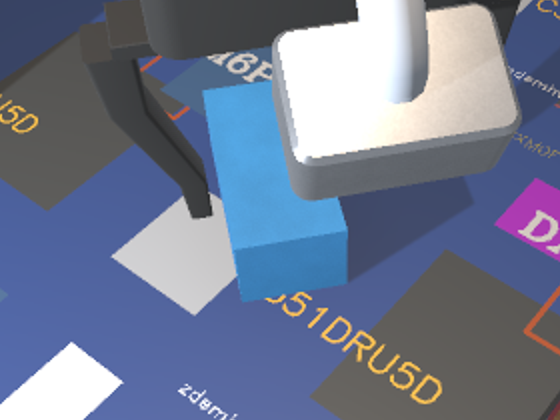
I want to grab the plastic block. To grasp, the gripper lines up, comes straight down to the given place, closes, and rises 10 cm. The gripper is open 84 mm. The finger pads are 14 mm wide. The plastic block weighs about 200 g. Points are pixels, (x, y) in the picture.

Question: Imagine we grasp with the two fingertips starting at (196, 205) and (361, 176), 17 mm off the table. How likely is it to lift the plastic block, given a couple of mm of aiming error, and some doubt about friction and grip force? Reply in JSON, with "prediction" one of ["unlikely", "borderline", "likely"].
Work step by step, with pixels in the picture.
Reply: Way in: clear.
The fingers overlap it by 24 mm from their tips.
Width at the pads: 51 mm
Once gripped, the pads press on it head-on.
Weight: about 200 g
Center of mass: (272, 185), 2 mm horizontally from the middle of where it's gripped
The pads can hold that.
Answer: {"prediction": "likely"}
